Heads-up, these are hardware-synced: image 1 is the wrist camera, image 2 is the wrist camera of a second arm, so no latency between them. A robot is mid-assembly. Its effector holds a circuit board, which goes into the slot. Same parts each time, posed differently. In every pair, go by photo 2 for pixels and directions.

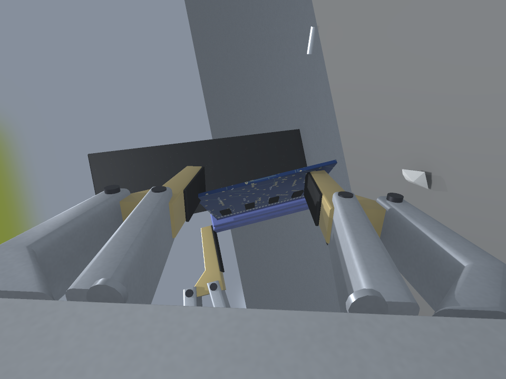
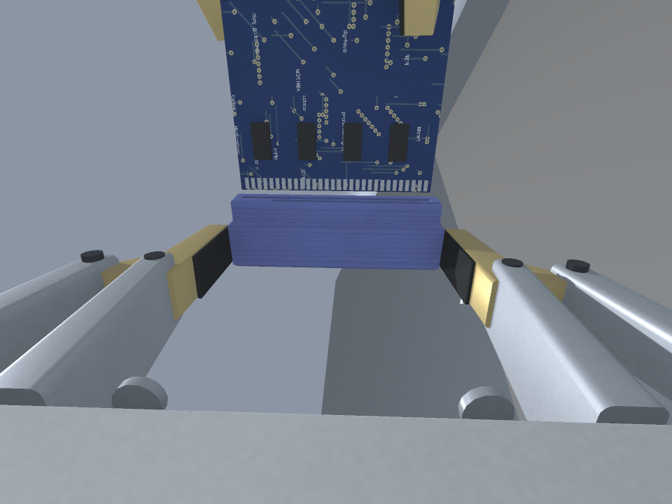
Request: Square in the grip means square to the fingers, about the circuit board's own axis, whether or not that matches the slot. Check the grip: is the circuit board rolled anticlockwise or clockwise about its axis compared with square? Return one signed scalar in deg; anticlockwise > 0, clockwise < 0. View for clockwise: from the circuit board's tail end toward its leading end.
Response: 16
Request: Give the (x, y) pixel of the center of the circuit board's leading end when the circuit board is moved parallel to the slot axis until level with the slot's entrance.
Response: x=335, y=198
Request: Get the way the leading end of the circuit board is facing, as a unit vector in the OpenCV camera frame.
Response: [-0.01, 0.90, 0.44]

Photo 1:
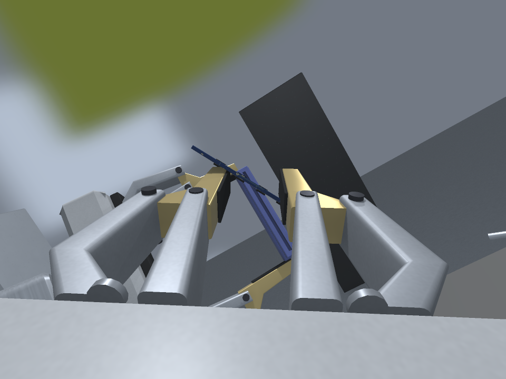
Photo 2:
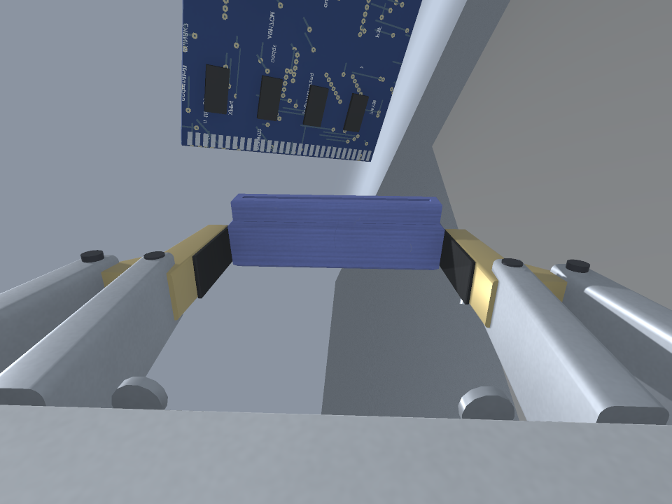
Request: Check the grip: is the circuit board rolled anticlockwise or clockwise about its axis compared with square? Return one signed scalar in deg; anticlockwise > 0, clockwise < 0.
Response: -30
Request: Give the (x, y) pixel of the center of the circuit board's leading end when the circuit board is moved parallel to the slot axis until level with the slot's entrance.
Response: x=290, y=198
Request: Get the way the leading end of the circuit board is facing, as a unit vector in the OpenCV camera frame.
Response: [-0.25, 0.81, 0.53]

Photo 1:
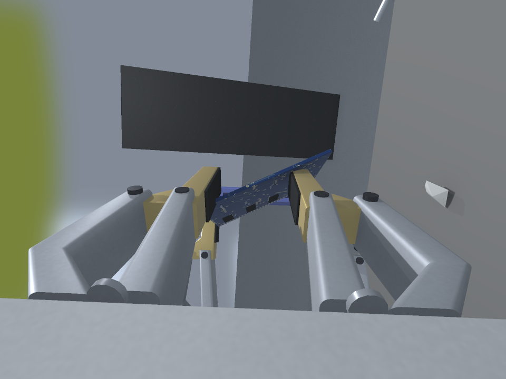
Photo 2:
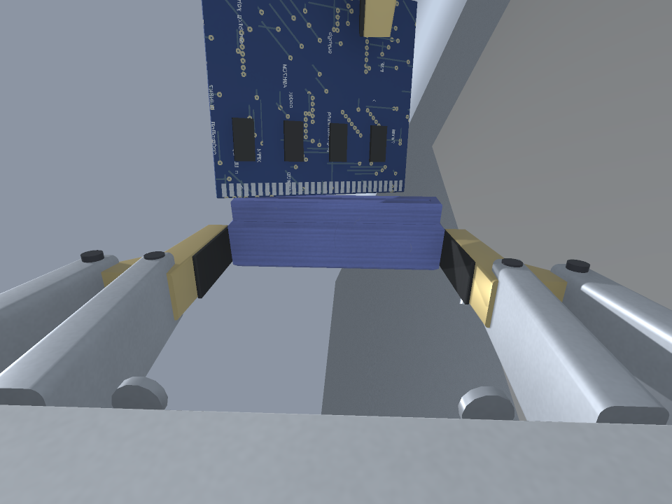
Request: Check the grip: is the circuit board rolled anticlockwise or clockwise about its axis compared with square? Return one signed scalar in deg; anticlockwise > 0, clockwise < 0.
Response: 26
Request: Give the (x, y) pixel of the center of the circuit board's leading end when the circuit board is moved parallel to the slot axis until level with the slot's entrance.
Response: x=320, y=204
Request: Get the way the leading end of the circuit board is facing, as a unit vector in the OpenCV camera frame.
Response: [-0.02, 0.96, 0.27]

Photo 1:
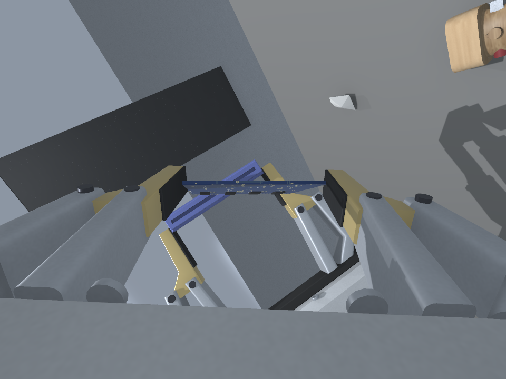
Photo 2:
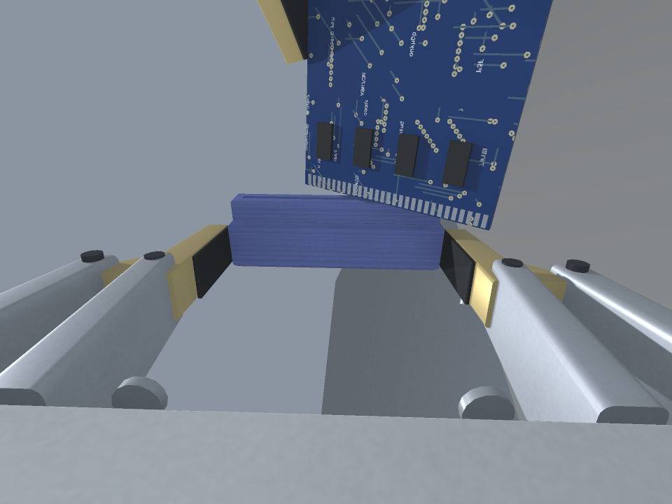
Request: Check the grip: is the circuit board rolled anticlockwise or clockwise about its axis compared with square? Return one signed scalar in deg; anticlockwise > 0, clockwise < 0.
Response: 3
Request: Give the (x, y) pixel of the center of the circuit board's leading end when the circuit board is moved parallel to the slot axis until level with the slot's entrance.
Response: x=384, y=208
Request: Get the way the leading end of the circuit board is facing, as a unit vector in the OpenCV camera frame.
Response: [-0.06, 0.90, 0.44]

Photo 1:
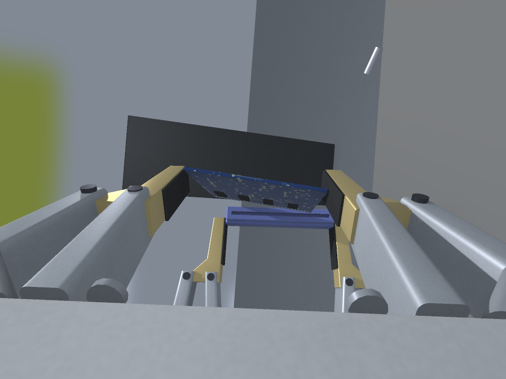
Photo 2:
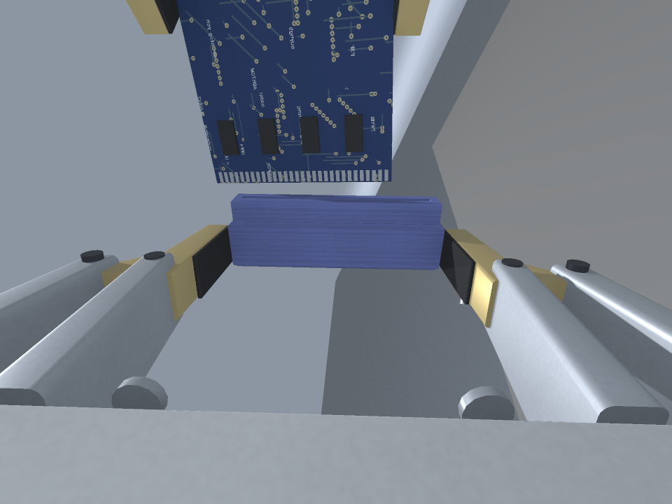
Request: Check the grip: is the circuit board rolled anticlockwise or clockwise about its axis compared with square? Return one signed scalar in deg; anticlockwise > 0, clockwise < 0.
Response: -9
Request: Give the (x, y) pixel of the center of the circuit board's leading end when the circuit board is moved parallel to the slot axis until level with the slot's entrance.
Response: x=301, y=192
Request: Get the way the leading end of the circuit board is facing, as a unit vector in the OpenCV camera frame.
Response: [0.06, 0.88, 0.47]

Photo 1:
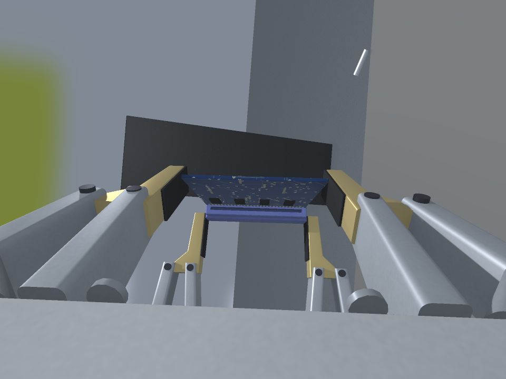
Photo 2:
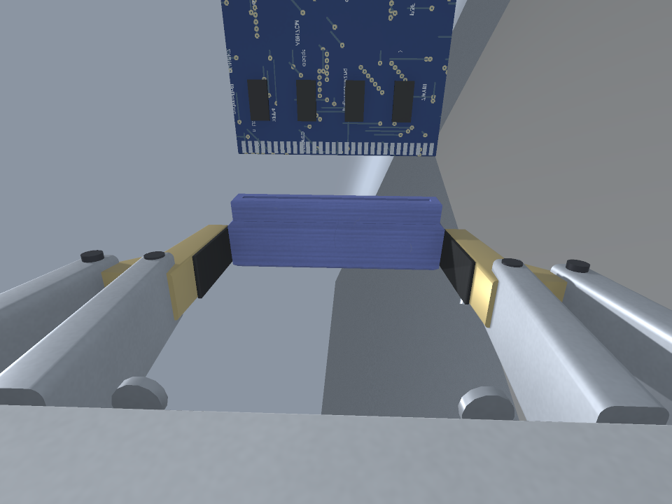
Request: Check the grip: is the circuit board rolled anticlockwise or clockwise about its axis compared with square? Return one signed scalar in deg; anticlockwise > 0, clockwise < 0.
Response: 0
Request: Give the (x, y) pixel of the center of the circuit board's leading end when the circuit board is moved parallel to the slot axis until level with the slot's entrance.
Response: x=336, y=198
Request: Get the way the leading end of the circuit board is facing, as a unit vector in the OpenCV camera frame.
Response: [-0.01, 0.90, 0.44]
